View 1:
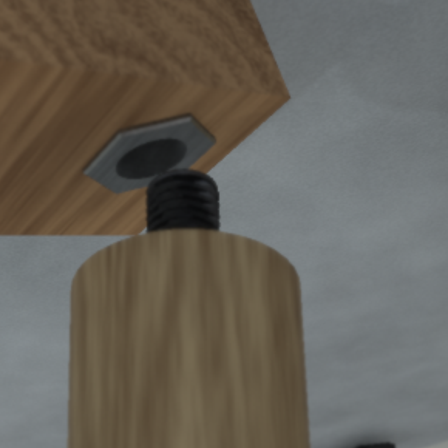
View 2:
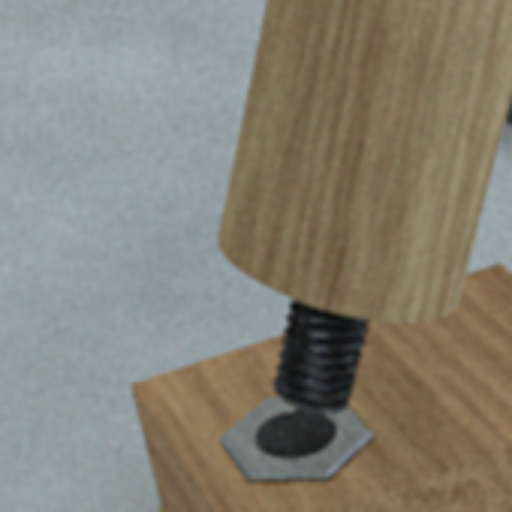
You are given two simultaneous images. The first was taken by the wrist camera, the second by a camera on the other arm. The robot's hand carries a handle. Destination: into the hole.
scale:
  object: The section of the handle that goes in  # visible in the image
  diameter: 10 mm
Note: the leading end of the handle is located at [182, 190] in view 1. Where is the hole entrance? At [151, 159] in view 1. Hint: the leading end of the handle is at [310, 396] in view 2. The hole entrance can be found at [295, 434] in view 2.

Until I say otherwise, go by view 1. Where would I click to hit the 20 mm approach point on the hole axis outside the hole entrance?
[194, 284]
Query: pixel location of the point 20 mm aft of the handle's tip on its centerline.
[184, 318]
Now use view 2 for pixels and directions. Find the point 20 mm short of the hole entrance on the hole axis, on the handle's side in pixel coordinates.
[273, 293]
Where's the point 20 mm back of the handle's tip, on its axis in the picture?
[347, 237]
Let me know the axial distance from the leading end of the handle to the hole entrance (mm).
8
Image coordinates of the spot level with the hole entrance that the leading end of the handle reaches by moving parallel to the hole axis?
[318, 450]
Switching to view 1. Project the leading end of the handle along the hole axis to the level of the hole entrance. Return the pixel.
[164, 139]
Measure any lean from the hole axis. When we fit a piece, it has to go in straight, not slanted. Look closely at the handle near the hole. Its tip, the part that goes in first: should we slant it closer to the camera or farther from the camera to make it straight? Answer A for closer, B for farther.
A
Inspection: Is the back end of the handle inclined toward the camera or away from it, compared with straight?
The back end is inclined 15° toward the camera.
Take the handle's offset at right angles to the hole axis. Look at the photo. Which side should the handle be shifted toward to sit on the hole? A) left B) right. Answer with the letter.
A
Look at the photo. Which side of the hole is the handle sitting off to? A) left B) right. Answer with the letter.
B
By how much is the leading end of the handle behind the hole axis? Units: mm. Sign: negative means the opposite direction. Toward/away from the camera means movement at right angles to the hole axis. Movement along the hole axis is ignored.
-4
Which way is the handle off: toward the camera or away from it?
Toward the camera, 4 mm.
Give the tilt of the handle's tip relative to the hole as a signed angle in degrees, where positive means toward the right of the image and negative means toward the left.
+14°
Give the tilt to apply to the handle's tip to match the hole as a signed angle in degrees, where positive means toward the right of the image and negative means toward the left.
-14°
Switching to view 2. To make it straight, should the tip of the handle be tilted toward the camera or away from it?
The tip should be tilted 7° away from the camera.
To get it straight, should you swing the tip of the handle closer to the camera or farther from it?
farther
